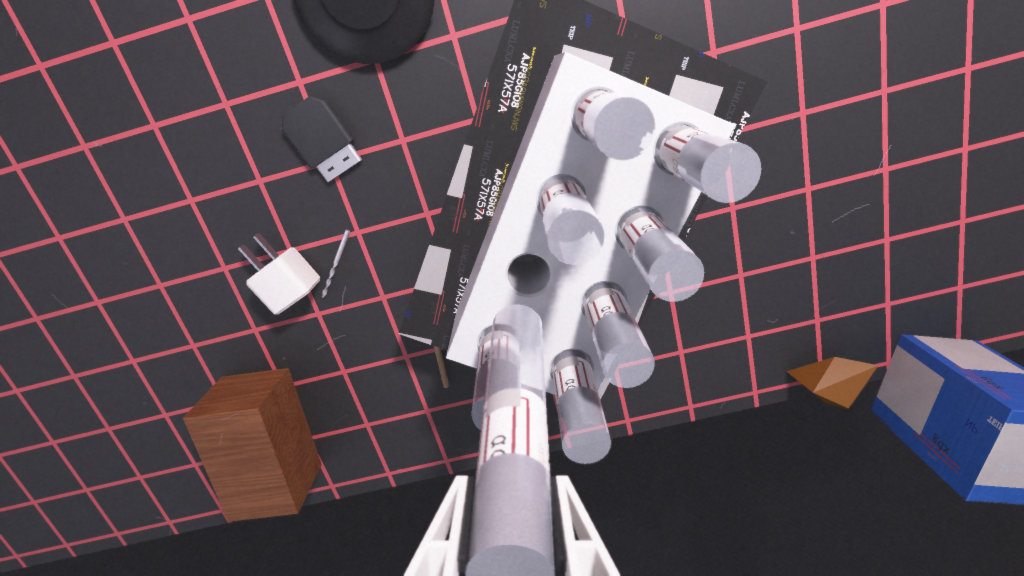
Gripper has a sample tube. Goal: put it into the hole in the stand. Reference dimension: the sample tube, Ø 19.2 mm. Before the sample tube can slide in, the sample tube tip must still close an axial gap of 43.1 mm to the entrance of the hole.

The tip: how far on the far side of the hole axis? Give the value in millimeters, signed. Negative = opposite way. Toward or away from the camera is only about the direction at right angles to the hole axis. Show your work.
Tip at (517, 325), hole at (528, 275)
Gap along the axis ≈ 43.1 mm
Pushed straight in, it lands at (516, 284)
Its miss has a component of 8.4 px away from the camera
Scale that way ≈ 2.04 px/mm
Offset = 8.4 / 2.04 = 4.1 mm
Answer: 4.1

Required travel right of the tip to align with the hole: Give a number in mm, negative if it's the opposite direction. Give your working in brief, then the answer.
Tip at (517, 325), hole at (528, 275)
Gap along the axis ≈ 43.1 mm
Pushed straight in, it lands at (516, 284)
Its miss has a component of 12.9 px left
Scale that way ≈ 2.18 px/mm
Offset = 12.9 / 2.18 = 5.9 mm
Answer: 5.9

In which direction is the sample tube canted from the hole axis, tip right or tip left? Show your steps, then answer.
Tip at (517, 325)
50 mm back along its center line: (514, 408)
If it were straight, that would be at (518, 396)
The difference has a component of 4.6 px left
At about 3.29 px/mm, that's 4.6 / 3.29 = 1.4 mm
Its tail end leans asin(1.4 / 50) = 2° that way, so its tip points right
Answer: right

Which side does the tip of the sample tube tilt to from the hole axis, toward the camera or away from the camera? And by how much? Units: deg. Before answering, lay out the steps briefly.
If it were straight, the sample tube would be seen about 26° from end-on
It's seen about 30° from end-on
Its tail end leans 30 - 26 = 4° away from the camera, so its tip points toward the camera
Answer: 4° toward
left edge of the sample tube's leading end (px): (495, 325)
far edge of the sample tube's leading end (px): (518, 343)
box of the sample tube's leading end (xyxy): [495, 305, 539, 343]
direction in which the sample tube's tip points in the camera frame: [0.02, -0.45, 0.89]
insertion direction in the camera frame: [0.00, -0.37, 0.93]
